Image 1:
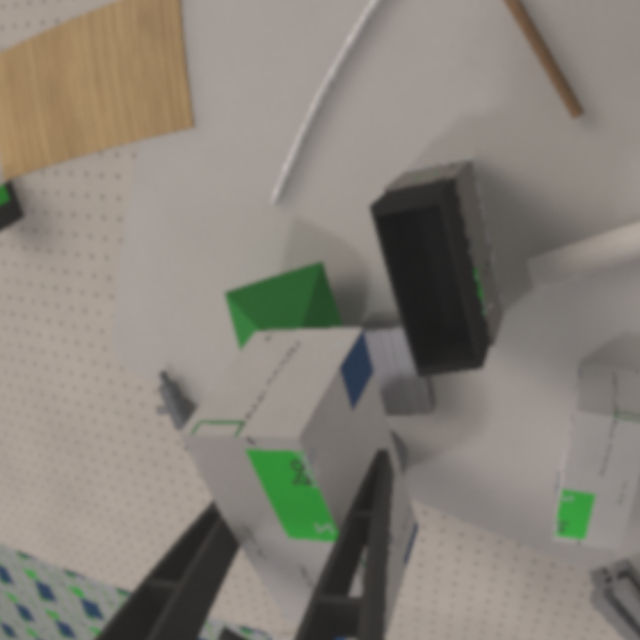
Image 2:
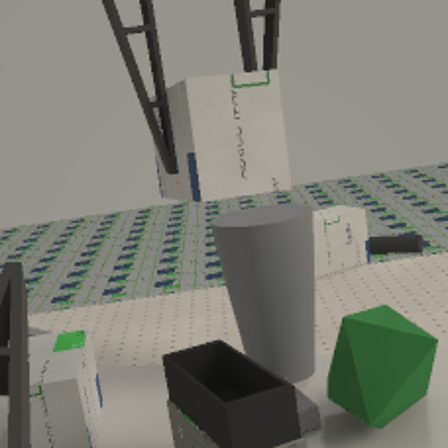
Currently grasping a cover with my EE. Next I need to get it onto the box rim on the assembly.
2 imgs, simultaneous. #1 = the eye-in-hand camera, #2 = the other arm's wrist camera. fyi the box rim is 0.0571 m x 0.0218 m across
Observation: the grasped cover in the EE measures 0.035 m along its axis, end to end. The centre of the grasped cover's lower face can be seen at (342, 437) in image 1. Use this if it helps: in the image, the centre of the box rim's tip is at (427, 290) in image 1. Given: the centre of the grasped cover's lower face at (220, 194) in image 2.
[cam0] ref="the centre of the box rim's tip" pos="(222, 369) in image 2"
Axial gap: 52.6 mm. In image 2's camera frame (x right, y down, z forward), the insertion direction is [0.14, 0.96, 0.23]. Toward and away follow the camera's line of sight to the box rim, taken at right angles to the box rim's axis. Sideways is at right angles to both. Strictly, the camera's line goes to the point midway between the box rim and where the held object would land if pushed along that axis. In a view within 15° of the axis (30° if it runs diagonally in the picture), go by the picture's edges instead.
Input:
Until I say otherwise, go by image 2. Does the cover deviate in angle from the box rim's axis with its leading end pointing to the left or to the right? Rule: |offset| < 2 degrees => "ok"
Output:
ok
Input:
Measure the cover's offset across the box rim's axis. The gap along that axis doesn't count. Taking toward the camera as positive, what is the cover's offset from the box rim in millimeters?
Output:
-17.4 mm
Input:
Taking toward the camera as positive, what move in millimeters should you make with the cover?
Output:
17.4 mm
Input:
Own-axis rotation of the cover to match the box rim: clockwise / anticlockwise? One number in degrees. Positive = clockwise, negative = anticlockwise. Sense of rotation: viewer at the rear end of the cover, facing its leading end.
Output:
-7
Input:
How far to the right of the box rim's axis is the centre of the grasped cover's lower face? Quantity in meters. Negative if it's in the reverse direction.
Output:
0.0078
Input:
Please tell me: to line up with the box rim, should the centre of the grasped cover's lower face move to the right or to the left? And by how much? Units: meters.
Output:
0.0078 m left
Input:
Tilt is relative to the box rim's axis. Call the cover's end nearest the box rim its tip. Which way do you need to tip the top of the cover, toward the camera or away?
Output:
toward
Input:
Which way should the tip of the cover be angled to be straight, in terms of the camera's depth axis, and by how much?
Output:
Away from the camera, 6°
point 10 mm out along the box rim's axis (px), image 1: (418, 304)
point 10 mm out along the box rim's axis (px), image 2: (217, 340)
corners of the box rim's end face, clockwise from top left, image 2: (161, 355), (220, 339), (294, 386), (225, 408)
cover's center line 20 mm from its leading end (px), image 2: (212, 132)
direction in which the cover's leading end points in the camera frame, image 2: [0.13, 0.98, 0.13]
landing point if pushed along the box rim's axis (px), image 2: (243, 348)
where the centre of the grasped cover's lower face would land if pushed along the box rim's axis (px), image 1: (397, 337)
